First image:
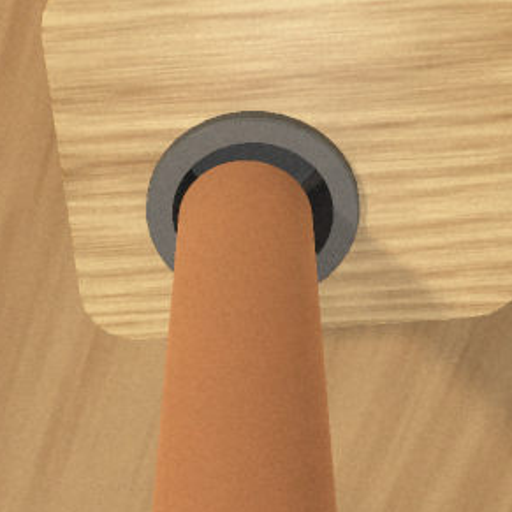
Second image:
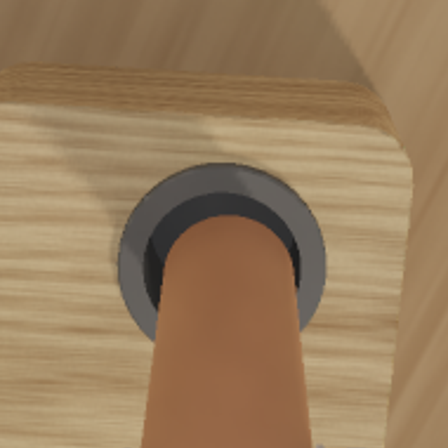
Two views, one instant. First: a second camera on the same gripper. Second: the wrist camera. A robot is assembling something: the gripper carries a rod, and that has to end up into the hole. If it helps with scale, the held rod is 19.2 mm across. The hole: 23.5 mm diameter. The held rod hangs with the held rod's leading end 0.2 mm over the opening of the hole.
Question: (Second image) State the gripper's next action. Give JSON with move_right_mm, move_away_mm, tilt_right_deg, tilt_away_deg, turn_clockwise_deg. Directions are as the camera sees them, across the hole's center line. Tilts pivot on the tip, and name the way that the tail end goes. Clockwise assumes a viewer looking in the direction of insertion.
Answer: {"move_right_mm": -1.0, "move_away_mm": -0.6, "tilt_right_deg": 0, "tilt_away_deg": 0, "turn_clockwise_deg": 0}
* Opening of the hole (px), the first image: (252, 214)
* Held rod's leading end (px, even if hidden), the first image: (245, 212)
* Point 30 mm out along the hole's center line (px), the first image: (252, 341)
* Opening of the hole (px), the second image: (222, 270)
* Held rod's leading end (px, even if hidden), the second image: (228, 274)
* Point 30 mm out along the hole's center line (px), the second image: (221, 340)
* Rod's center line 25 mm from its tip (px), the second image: (228, 333)
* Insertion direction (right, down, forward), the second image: [-0.01, -0.42, 0.91]
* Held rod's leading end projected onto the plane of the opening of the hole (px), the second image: (228, 273)
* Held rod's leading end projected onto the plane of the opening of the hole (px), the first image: (245, 211)
